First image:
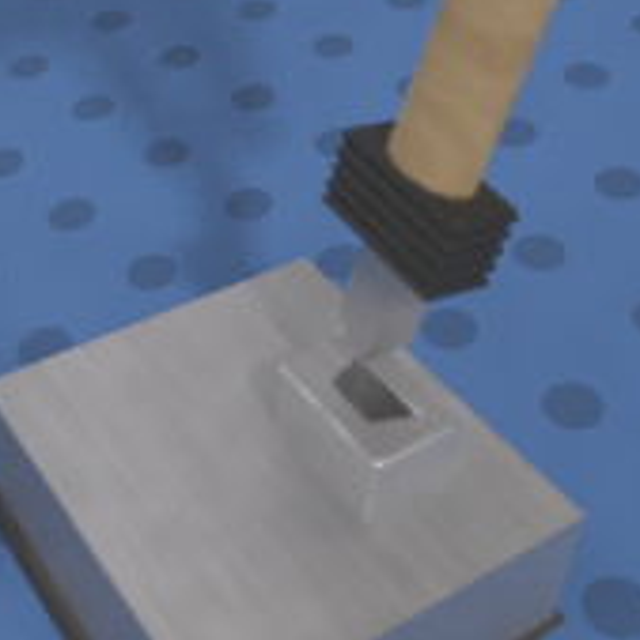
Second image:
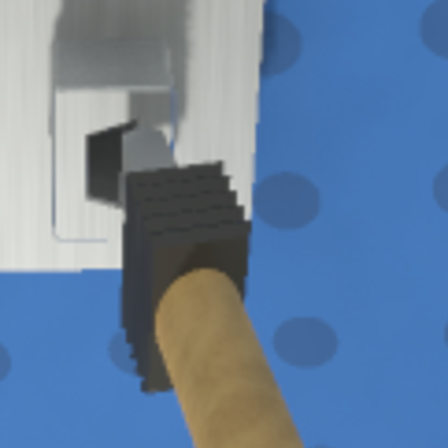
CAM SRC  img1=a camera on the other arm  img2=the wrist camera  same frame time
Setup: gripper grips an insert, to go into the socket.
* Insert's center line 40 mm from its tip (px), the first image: (467, 76)
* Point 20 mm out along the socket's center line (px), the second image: (121, 273)

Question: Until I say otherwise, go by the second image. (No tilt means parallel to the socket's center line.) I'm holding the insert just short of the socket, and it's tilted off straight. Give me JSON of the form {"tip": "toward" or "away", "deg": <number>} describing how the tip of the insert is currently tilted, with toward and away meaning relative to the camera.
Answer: {"tip": "toward", "deg": 5.9}

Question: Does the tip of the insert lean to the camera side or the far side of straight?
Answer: It leans to the camera side, by 5.9°.
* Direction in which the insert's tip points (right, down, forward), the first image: [-0.23, 0.79, 0.58]
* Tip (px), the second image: (130, 145)
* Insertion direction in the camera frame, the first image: [-0.03, 0.79, 0.61]
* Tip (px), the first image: (359, 348)
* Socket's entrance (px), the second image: (113, 167)
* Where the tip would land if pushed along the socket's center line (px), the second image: (129, 132)
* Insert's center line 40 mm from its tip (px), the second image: (232, 406)

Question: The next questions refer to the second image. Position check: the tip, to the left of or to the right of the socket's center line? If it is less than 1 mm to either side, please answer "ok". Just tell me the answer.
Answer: Right

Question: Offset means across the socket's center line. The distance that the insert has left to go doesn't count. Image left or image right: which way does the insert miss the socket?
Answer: Image right

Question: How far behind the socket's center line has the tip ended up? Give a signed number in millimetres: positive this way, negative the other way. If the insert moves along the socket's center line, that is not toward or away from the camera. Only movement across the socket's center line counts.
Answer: -4.4

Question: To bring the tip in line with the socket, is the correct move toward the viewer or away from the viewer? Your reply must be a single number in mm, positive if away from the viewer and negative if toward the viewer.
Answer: 4.4
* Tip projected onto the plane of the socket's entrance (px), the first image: (357, 364)
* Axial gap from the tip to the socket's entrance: 2.8 mm
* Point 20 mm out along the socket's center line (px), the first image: (385, 267)

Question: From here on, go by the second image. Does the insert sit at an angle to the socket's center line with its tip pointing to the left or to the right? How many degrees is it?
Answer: Left, 10.0°

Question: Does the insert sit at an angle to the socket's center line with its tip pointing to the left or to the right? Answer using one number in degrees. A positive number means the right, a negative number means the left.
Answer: -10.0
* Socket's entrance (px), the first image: (368, 391)

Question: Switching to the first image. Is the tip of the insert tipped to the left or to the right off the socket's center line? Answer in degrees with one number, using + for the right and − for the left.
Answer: -11.0

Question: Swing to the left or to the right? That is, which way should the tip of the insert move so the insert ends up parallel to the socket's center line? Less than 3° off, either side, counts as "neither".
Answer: Right
